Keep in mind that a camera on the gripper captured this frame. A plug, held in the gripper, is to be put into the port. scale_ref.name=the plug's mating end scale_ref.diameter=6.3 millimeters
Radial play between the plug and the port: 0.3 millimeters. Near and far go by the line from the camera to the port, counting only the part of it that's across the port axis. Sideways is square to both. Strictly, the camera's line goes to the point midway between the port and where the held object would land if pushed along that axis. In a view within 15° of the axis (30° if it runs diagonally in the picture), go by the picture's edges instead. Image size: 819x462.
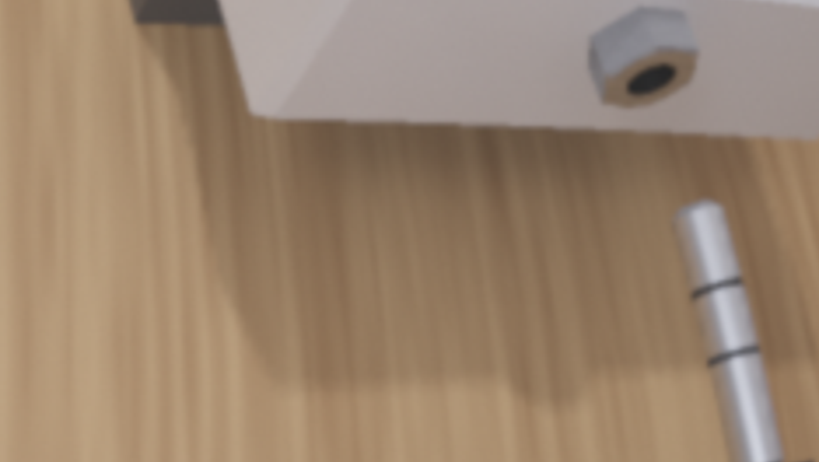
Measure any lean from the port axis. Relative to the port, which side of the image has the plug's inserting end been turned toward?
Right
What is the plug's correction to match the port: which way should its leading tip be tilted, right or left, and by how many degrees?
Left, 3 degrees
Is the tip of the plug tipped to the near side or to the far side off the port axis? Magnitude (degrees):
9 deg to the near side
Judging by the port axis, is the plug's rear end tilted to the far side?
yes
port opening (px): (651, 79)
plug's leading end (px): (694, 208)
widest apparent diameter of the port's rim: 55 px
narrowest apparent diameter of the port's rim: 26 px
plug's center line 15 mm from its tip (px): (729, 339)
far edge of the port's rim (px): (656, 91)
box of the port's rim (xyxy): [625, 63, 677, 95]
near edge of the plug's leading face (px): (693, 204)
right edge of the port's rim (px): (676, 68)
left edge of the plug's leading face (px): (677, 213)
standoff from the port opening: 16.7 mm
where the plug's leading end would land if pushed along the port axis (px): (647, 79)
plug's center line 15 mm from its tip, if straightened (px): (735, 333)
